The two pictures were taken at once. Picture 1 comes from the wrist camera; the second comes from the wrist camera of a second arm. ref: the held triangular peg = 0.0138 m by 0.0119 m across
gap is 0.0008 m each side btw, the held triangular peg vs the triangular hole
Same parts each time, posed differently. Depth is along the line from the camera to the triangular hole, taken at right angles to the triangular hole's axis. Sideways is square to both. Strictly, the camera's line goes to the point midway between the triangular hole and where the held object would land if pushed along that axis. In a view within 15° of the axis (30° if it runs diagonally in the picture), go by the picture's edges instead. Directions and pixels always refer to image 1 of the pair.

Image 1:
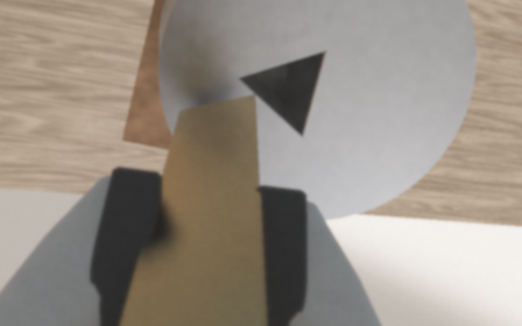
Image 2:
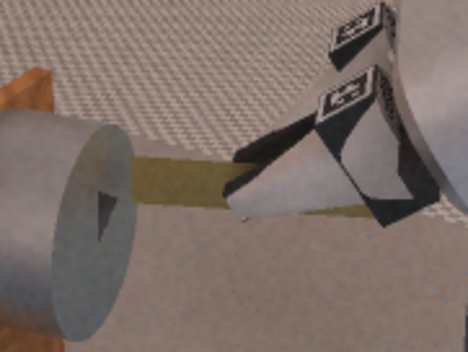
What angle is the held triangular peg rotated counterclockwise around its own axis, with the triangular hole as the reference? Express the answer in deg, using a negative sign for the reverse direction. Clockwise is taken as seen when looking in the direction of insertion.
-3
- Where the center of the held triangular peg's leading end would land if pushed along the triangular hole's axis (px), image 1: (220, 113)

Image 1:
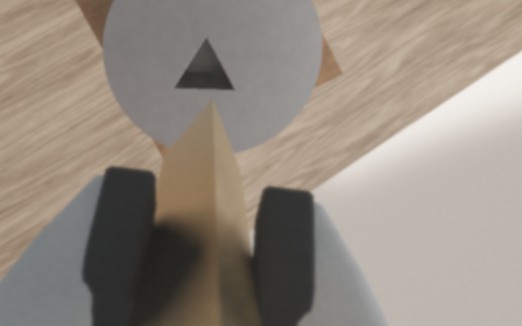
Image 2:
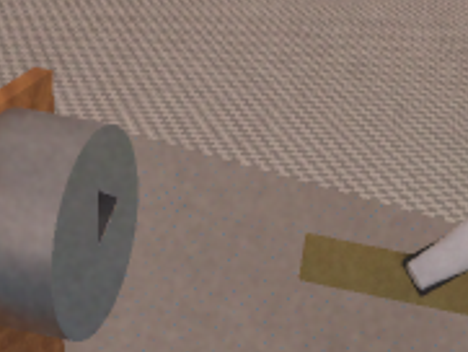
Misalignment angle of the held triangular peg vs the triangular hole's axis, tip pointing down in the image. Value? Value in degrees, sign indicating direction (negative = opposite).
1
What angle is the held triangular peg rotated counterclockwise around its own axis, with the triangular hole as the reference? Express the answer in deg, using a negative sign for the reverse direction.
-7
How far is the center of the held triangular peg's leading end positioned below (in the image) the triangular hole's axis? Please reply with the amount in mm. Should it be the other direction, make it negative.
-0.4
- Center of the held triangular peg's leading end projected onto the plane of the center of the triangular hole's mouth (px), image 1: (197, 70)

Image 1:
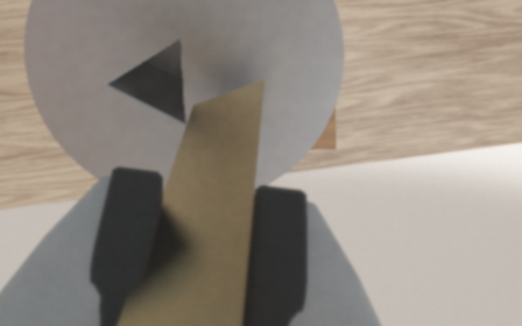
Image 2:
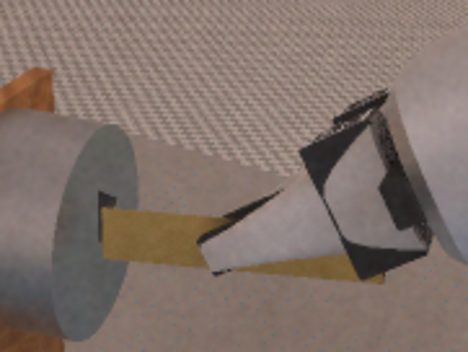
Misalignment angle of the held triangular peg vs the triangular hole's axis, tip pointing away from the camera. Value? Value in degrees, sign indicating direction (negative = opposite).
-5
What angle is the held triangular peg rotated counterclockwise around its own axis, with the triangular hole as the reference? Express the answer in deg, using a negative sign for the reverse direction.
-9
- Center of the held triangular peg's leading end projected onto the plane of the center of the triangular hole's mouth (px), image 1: (238, 96)

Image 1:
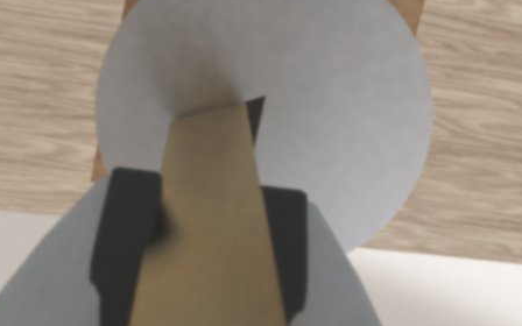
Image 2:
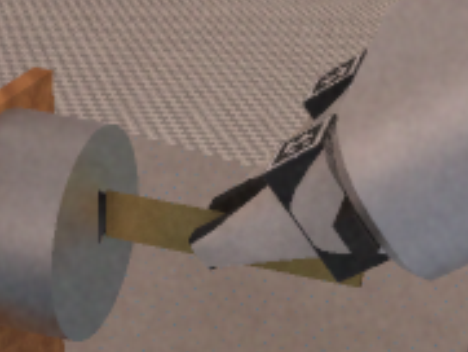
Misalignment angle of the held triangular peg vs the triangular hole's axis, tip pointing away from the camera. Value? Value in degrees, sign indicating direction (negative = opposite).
-1
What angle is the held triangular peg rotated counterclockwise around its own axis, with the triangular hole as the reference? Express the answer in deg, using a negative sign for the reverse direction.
-4
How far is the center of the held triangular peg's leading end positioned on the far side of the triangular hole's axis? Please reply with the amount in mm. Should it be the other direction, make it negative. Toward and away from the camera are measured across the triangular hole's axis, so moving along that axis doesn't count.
-0.5
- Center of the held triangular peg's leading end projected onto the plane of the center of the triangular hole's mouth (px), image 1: (213, 130)

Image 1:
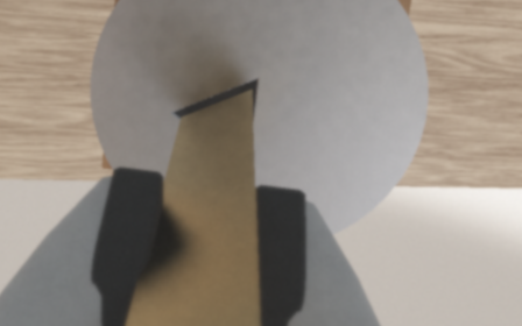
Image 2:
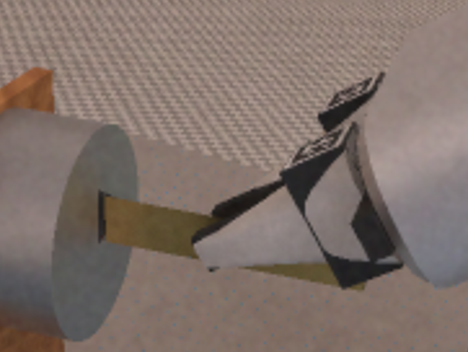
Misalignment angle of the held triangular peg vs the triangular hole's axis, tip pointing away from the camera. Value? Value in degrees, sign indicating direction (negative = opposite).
0
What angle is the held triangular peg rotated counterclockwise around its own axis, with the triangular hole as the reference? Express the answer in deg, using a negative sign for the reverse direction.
0
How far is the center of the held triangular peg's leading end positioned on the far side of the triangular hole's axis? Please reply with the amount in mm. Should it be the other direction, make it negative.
0.0
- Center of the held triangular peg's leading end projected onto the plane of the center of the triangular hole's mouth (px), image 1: (225, 119)
